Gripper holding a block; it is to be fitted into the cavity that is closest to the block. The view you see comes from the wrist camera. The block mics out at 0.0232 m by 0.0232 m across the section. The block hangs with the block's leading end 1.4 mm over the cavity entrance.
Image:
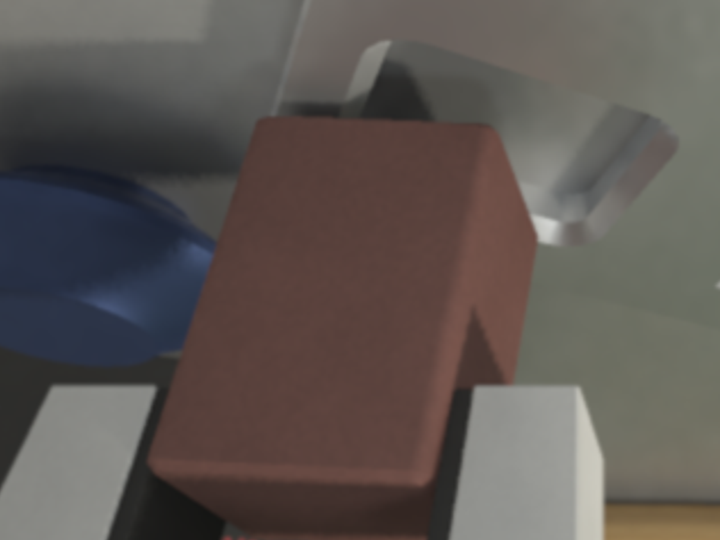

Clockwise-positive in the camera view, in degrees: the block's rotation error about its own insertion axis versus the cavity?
-28°
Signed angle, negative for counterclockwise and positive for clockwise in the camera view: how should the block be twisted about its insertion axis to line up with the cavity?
28°
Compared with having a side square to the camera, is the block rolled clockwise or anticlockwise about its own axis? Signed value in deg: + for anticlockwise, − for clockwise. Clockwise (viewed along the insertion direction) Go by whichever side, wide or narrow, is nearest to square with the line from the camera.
+22
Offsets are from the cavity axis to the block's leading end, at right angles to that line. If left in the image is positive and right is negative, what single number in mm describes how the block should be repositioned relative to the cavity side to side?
-7.9 mm
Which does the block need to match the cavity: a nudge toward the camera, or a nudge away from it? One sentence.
It needs a nudge toward the camera.
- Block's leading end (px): (408, 178)
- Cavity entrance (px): (495, 156)
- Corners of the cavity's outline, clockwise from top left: (391, 45), (668, 133), (576, 242), (336, 178)
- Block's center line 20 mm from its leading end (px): (365, 360)
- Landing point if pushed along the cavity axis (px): (411, 167)
